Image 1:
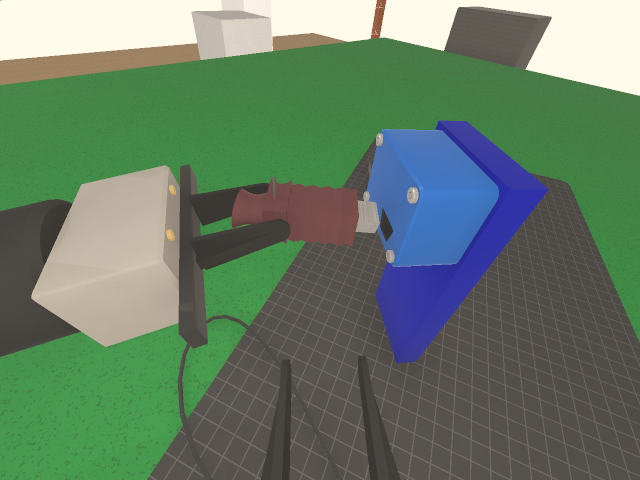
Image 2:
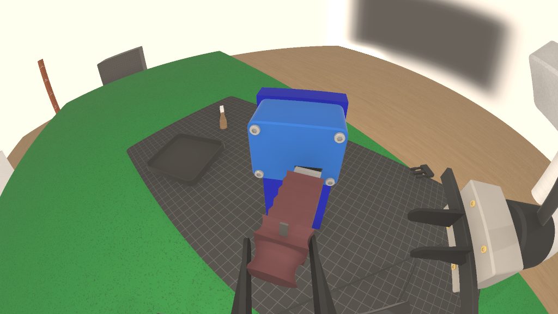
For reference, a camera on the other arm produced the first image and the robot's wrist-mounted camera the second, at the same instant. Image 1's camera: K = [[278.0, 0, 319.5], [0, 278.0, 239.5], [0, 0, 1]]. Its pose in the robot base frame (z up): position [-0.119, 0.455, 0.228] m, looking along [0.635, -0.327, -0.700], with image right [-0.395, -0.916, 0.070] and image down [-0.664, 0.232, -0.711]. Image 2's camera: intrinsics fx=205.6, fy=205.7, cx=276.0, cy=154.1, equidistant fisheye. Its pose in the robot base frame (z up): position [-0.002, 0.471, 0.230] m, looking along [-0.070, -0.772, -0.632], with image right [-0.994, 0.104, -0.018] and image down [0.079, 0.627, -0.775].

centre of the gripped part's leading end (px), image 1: [376, 219]
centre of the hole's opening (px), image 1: [385, 226]
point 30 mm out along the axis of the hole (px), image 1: [330, 228]
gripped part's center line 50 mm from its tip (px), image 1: [280, 211]
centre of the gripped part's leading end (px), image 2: [308, 174]
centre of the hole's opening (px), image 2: [307, 173]
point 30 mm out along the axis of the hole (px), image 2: [304, 207]
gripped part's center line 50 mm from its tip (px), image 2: [284, 239]
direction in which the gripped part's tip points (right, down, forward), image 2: [0.33, -0.60, 0.73]
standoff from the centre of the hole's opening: 6.4 mm
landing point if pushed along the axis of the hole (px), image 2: [308, 167]
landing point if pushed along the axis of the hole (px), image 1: [387, 219]

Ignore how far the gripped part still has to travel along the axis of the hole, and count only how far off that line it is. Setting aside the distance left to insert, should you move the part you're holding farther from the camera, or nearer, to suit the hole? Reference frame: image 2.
Farther

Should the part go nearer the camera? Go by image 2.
No

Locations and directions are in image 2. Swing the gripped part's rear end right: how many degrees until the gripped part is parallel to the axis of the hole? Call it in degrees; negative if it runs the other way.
+9

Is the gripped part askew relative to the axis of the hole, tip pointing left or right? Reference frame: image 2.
right
